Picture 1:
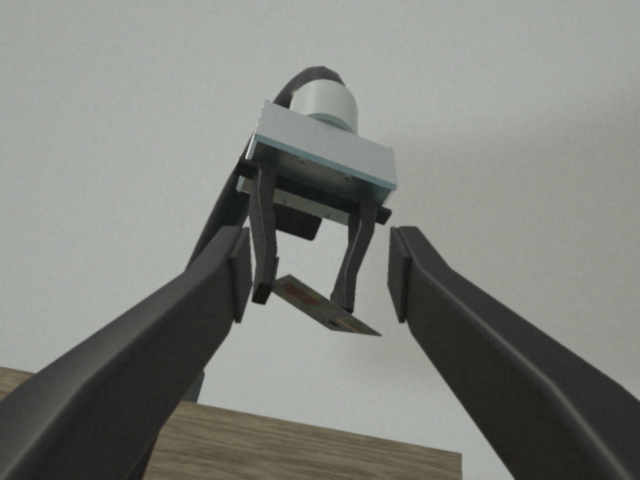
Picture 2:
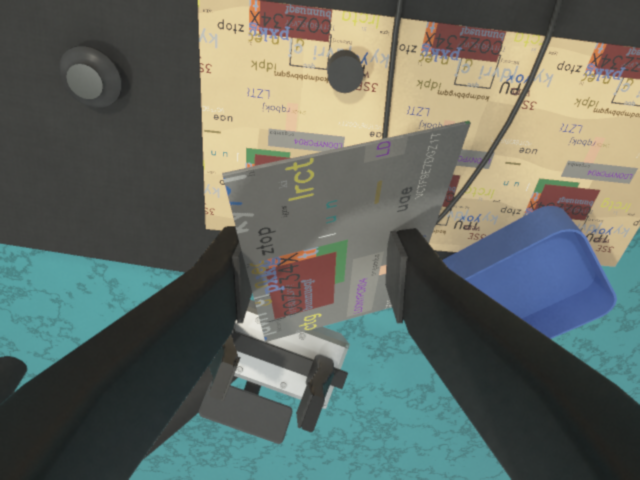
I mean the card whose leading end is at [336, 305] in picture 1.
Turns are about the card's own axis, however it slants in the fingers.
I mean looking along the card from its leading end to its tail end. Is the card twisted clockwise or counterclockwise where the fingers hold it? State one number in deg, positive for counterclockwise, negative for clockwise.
-16.5

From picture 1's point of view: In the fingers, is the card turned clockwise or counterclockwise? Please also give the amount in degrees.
Clockwise, 16.5°

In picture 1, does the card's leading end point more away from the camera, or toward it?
Toward
